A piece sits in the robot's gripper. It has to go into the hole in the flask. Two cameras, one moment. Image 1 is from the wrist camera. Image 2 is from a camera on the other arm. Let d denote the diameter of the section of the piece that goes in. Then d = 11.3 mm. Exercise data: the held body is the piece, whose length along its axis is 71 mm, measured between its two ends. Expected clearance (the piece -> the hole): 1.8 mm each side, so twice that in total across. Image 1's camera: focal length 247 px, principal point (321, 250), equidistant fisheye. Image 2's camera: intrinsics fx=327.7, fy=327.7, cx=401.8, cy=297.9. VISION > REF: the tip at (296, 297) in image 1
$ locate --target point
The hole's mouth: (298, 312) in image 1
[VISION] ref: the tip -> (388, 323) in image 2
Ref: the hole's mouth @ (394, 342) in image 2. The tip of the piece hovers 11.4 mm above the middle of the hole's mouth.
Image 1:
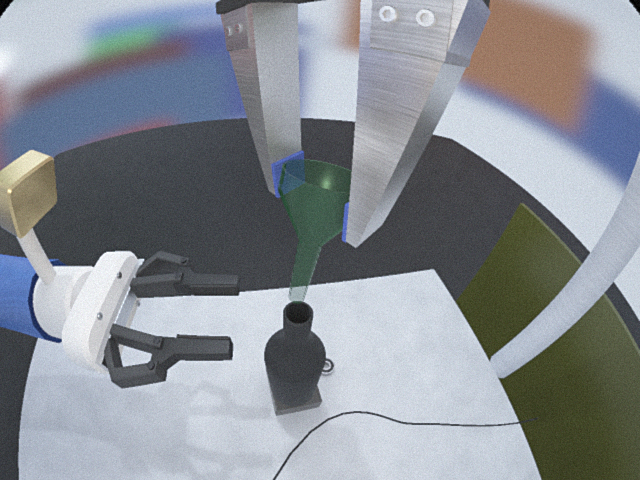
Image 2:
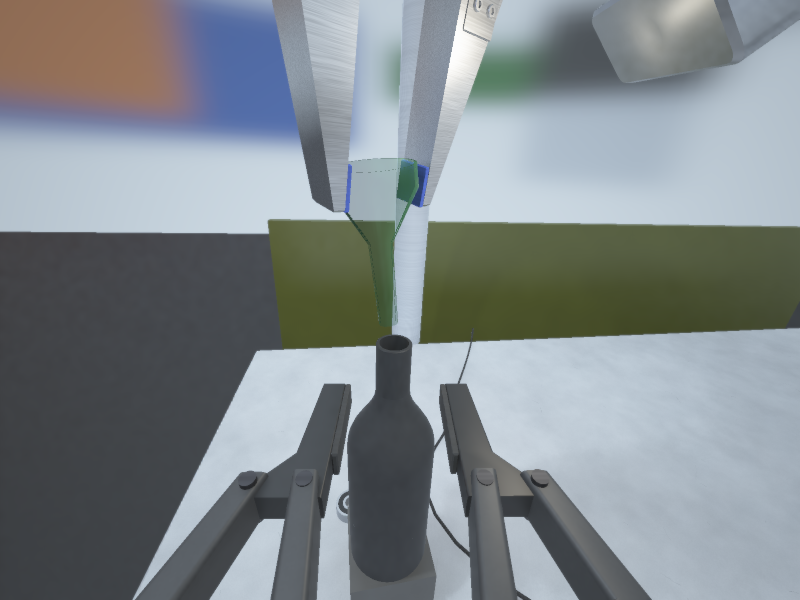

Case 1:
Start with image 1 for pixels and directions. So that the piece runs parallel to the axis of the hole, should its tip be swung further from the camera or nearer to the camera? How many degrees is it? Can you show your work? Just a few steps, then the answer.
Tip at (296, 297)
50 mm back along its center line: (316, 219)
If it were straight, that would be at (301, 225)
The difference has a component of 9.1 px further from the camera
At about 1.37 px/mm, that's 9.1 / 1.37 = 6.6 mm
Its top leans asin(6.6 / 50) = 8° that way, so its tip points nearer to the camera
Answer: further, 8 degrees
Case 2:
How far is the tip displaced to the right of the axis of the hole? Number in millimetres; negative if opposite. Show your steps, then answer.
Tip at (296, 297), hole at (298, 312)
Gap along the axis ≈ 11.4 mm
Pushed straight in, it lands at (295, 308)
Its miss has a component of 3.0 px to the left
Scale that way ≈ 1.69 px/mm
Offset = 3.0 / 1.69 = 1.8 mm
Answer: -1.8
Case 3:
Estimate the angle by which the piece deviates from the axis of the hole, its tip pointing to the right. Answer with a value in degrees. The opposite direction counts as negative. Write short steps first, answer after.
Tip at (296, 297)
50 mm back along its center line: (316, 219)
If it were straight, that would be at (301, 225)
The difference has a component of 14.6 px to the right
At about 2.33 px/mm, that's 14.6 / 2.33 = 6.3 mm
Its top leans asin(6.3 / 50) = 7° that way, so its tip points to the left
Answer: -7
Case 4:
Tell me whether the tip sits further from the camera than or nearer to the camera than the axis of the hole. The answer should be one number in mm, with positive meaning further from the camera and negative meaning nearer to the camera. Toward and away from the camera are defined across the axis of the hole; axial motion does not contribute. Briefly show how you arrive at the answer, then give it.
Image 1: tip at (296, 297), hole at (298, 312)
Image 2: tip at (388, 323), hole at (394, 342)
Let g be the gap along the axis, d the offset away from image 1's camera, and s the offset to the right in image 1
s ≈ -1.8 mm
In image 1 it looks 8.5 mm out along the axis: 0.54 g + 0.84 d + 0.01 s = 8.5
In image 2 it looks 9.1 mm out along the axis: 0.86 g + 0.05 d + 0.5 s = 9.1
Solving: g = 11.5 mm, d = 2.8 mm
Answer: +2.8
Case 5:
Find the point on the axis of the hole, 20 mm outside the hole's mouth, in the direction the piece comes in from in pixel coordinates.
(300, 292)
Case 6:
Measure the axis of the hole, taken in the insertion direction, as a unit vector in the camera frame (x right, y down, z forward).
[-0.12, 0.73, 0.67]
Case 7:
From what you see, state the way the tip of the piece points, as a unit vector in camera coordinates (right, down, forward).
[-0.24, 0.80, 0.55]
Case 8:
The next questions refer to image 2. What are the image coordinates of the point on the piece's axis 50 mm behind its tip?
(377, 217)
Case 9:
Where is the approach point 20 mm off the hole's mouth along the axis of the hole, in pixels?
(395, 306)
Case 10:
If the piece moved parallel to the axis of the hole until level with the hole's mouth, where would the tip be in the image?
(388, 344)
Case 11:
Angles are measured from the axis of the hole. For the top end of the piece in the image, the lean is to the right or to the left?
left
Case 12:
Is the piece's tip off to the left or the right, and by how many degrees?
The right, 7°
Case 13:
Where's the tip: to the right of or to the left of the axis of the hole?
left
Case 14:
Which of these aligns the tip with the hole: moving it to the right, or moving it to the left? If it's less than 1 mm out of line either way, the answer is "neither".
right
